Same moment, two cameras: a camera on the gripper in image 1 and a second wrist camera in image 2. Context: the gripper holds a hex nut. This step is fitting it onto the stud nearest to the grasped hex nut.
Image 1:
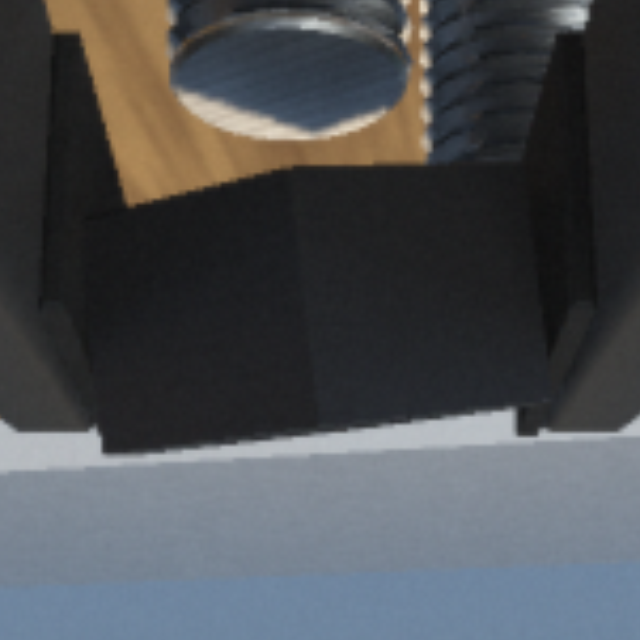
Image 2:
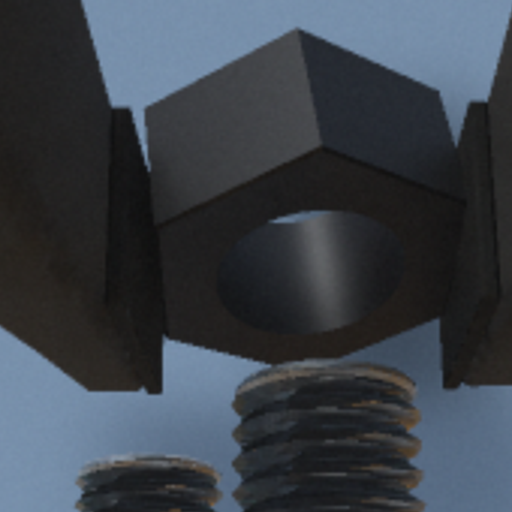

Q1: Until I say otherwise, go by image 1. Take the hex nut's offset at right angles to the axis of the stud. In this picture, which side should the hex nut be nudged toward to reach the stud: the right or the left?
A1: It should be nudged toward the left.

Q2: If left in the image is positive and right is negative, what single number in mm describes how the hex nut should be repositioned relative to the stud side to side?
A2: +1 mm

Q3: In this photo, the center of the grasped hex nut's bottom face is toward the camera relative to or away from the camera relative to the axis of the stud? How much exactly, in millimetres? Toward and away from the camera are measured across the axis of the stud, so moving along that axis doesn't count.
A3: toward, 2 mm

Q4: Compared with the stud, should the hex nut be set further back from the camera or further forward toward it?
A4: Further back

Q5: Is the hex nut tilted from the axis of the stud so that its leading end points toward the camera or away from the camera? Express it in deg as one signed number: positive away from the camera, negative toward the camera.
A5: -15

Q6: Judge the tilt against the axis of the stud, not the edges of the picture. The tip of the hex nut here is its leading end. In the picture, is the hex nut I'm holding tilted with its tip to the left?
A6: Yes

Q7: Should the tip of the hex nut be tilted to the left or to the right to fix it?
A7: The tip should be tilted to the right.
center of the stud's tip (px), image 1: [288, 88]
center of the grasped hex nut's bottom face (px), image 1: [304, 209]
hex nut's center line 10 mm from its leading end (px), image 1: [324, 371]
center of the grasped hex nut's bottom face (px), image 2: [311, 276]
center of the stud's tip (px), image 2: [325, 388]
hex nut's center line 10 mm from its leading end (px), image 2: [295, 191]
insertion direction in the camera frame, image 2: [0.02, 0.96, -0.29]
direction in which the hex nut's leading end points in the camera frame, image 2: [0.14, 0.84, -0.53]
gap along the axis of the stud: 9 mm
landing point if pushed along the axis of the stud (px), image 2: [313, 380]
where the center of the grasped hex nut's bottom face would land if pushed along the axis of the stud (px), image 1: [305, 72]
